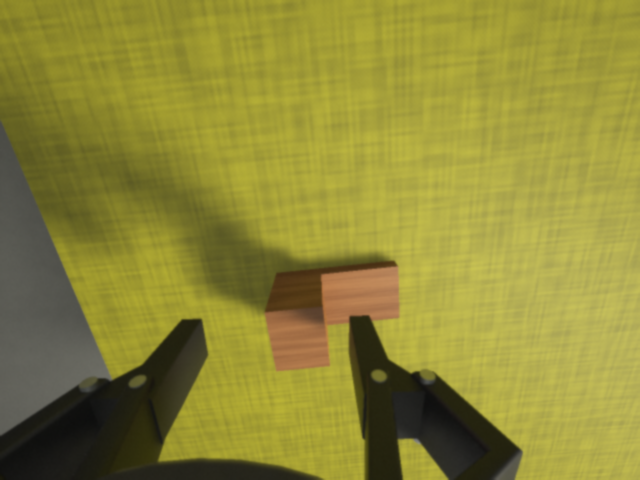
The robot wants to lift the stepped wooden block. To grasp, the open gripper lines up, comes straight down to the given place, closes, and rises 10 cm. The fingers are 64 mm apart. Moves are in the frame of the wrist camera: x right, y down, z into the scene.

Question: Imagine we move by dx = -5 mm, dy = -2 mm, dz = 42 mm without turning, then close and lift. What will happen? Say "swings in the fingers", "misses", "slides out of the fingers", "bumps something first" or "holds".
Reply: holds
